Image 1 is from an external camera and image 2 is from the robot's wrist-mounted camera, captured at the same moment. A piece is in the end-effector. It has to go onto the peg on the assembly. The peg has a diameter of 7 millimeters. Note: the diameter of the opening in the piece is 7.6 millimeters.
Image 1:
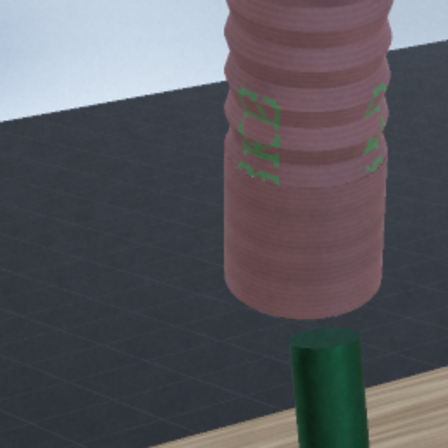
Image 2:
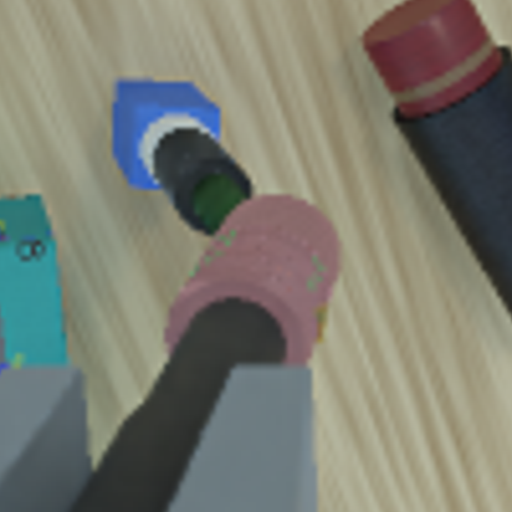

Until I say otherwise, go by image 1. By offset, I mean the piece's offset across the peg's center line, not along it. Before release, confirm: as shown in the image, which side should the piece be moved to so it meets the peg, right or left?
Right

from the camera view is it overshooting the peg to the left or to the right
to the left

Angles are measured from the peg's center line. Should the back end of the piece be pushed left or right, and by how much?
Left, 6°

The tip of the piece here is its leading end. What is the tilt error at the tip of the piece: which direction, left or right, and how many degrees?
Left, 6°

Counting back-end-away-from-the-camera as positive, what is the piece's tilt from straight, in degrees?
-19 degrees
